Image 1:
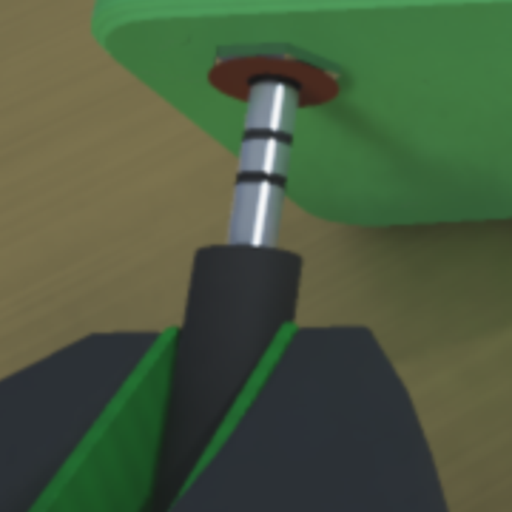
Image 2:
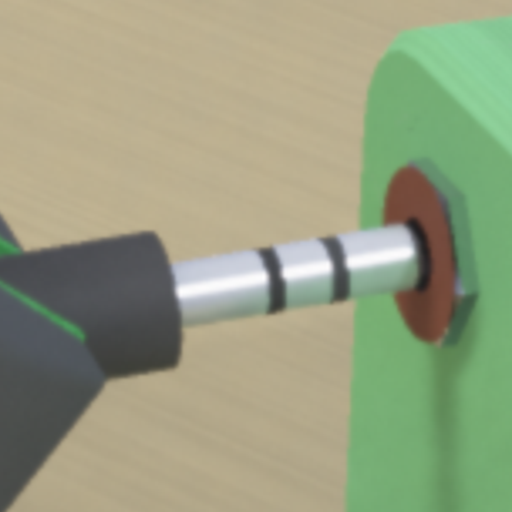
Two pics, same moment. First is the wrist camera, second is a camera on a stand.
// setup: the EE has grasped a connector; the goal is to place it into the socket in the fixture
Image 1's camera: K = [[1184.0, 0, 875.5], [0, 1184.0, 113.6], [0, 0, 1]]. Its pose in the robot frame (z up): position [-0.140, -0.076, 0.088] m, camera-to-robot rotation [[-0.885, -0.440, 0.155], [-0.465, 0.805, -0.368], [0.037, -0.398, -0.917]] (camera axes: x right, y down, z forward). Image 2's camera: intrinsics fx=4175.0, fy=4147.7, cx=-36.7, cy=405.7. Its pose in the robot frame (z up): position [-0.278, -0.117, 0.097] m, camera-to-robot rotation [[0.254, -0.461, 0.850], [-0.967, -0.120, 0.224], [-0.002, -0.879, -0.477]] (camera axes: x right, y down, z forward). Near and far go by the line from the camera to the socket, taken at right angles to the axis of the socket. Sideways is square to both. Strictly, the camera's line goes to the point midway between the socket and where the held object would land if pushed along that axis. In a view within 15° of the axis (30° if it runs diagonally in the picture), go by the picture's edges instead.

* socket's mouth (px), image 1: (274, 83)
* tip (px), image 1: (275, 85)
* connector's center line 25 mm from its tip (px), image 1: (227, 403)
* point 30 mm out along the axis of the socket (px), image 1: (222, 467)
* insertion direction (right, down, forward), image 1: [-0.08, -0.92, 0.39]
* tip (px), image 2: (414, 255)
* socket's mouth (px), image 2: (417, 254)
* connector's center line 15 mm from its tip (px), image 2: (142, 302)
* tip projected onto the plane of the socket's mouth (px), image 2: (418, 254)
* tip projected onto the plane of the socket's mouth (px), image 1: (276, 83)

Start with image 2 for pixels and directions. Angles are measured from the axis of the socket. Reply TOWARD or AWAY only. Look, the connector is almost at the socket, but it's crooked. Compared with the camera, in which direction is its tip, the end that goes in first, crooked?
TOWARD

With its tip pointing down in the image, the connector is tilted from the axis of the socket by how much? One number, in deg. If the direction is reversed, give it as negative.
-2

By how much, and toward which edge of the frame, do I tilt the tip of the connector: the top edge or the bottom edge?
2° toward the bottom edge
